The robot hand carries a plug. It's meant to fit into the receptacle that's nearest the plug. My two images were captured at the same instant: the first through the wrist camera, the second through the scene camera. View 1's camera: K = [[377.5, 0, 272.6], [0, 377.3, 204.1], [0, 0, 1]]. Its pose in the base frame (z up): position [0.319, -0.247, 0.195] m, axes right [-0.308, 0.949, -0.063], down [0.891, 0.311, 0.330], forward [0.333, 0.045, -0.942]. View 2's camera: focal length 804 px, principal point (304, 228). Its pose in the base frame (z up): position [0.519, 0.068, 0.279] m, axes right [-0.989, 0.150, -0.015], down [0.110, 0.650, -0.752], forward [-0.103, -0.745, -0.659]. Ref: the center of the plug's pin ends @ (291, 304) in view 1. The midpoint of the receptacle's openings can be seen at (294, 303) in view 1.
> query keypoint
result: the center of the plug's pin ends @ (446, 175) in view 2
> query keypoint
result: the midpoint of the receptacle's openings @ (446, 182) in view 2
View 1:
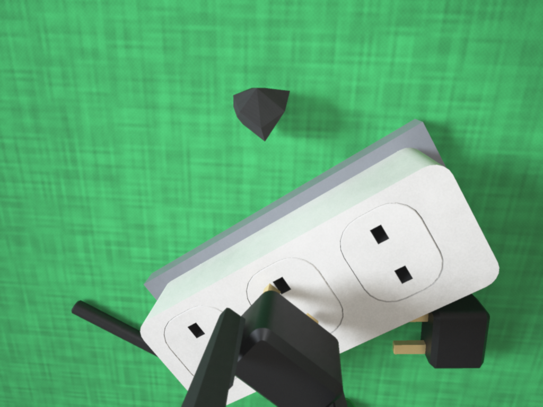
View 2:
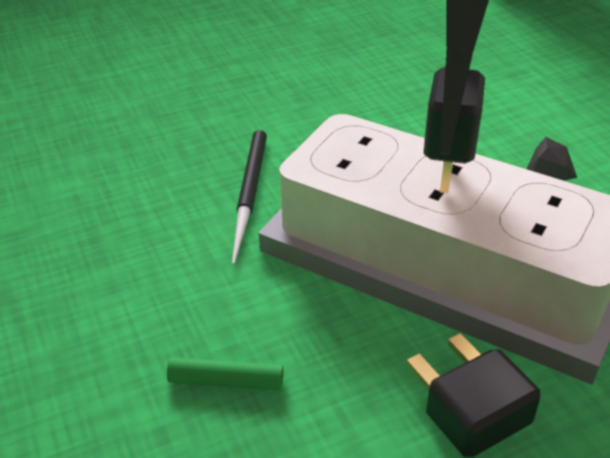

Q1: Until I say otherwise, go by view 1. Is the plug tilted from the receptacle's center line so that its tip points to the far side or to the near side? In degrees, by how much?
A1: 1.9 degrees to the far side
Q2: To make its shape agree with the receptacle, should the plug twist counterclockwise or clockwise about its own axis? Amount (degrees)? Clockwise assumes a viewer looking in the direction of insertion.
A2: 18.3 degrees clockwise
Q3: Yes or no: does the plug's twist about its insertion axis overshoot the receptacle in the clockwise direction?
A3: No
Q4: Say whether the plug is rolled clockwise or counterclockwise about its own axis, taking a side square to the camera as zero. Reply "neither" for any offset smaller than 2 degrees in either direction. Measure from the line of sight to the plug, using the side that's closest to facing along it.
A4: Clockwise
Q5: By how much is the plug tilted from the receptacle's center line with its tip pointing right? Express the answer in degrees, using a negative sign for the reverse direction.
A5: 2.2
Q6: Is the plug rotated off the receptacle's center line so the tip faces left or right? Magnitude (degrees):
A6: 2.2 degrees right
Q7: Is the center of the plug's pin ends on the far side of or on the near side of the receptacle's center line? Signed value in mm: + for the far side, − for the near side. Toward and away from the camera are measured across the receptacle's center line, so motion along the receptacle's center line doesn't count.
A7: -1
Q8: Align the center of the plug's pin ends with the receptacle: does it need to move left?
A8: No
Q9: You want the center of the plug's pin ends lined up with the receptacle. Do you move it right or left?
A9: Right
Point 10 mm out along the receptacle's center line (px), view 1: (294, 317)
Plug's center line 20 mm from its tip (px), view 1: (288, 332)
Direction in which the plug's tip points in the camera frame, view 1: [0.10, -0.30, 0.95]
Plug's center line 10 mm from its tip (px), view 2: (448, 157)
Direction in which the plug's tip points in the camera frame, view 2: [0.00, 0.78, 0.62]
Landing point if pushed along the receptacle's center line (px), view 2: (446, 179)
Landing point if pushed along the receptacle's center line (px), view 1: (291, 301)
